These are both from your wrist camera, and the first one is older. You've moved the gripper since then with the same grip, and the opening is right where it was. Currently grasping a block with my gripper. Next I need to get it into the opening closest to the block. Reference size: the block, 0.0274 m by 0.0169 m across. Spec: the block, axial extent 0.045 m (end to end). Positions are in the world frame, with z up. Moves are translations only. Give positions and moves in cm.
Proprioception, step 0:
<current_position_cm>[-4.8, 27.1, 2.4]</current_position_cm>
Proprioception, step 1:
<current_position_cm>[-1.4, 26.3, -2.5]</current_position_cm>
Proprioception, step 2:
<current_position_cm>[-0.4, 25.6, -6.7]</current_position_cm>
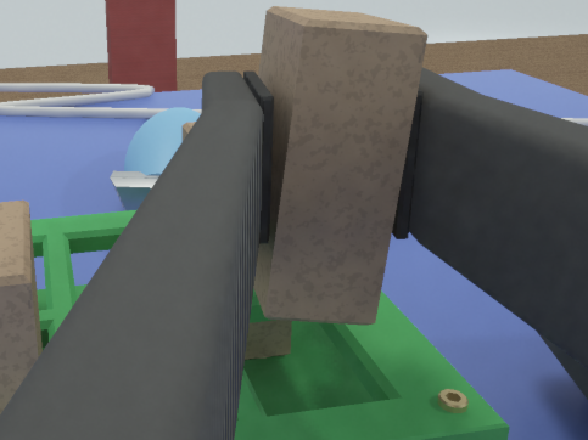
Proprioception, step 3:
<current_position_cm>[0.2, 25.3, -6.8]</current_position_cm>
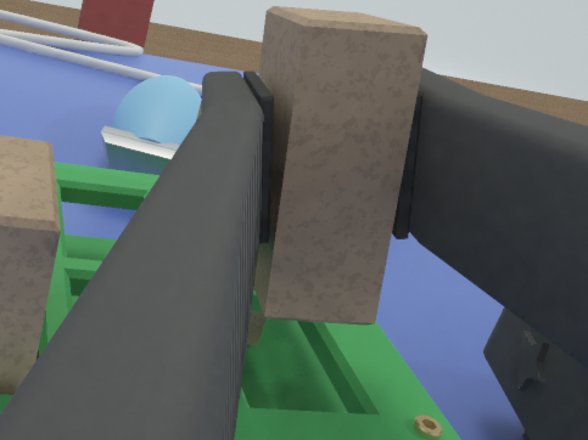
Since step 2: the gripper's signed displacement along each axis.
[0.6, -0.3, -0.1]
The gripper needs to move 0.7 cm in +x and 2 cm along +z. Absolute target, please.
[0.9, 25.3, -4.8]
